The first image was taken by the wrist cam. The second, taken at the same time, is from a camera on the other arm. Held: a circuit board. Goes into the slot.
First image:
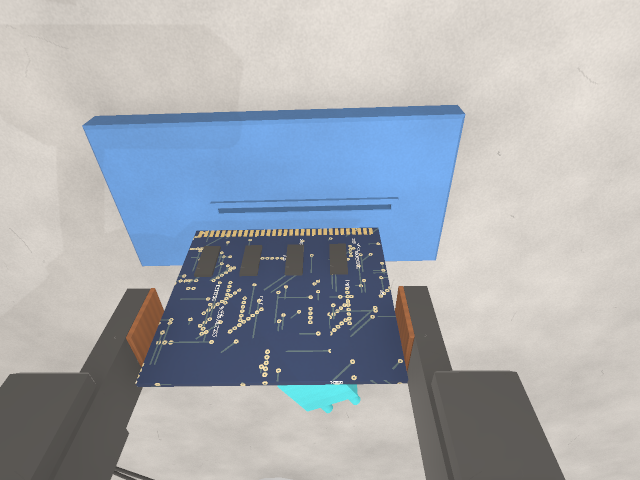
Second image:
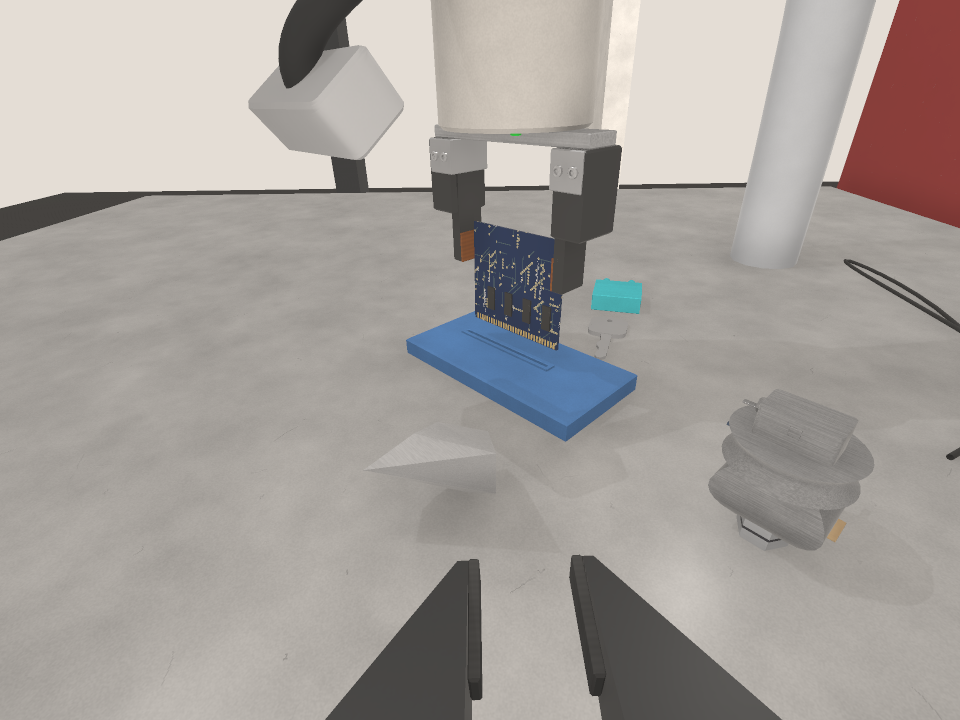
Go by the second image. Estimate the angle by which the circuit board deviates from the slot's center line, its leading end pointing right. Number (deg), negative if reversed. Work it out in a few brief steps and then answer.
Leading end at [513, 332]
50 mm back along its center line: [516, 247]
If it were straight, that would be at [514, 248]
The difference has a component of 1.3 px right
At about 1.87 px/mm, that's 1.3 / 1.87 = 0.7 mm
Its back end leans asin(0.7 / 50) = 1° that way, so its leading end points left
So: -1

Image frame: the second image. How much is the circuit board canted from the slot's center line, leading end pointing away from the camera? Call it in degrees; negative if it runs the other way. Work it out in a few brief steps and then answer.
If it were straight, the circuit board would be seen about 63° from end-on
It's seen about 65° from end-on
Its back end leans 65 - 63 = 2° away from the camera, so its leading end points towards the camera
So: -2

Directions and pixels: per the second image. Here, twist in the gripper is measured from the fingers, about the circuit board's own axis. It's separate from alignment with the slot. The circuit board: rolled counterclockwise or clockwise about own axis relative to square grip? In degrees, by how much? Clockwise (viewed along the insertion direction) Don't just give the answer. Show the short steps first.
Across its leading end, its midline runs from [477, 317] to [555, 349]
Square in the fingers, that would run from [477, 317] to [555, 349]
So it's rolled about 0°
So: 0°

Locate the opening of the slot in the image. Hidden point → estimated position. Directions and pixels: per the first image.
[304, 209]

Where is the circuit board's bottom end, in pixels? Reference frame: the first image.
[287, 230]

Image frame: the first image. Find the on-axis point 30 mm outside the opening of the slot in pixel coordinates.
[300, 261]

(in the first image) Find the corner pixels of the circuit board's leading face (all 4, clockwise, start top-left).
[199, 230], [374, 227], [374, 230], [200, 233]

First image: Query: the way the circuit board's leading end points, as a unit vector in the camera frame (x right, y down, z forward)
[0.00, -0.64, 0.77]

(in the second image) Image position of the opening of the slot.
[504, 346]

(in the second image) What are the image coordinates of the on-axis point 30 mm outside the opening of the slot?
[504, 300]

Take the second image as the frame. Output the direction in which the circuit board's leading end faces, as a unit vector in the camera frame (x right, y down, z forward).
[0.01, 0.88, 0.48]

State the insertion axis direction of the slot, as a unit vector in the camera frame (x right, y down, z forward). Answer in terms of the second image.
[0.02, 0.87, 0.50]

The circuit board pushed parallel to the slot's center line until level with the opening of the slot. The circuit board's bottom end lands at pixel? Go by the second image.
[513, 348]

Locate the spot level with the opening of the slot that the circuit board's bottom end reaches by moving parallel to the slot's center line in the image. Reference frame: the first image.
[289, 213]

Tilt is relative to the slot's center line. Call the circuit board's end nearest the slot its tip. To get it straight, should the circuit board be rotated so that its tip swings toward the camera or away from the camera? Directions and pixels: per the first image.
Away from the camera

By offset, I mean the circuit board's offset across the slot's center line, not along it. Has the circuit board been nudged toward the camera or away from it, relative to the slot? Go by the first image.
Away from it

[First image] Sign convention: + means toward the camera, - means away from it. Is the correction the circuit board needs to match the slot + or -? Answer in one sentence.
The correction is +.
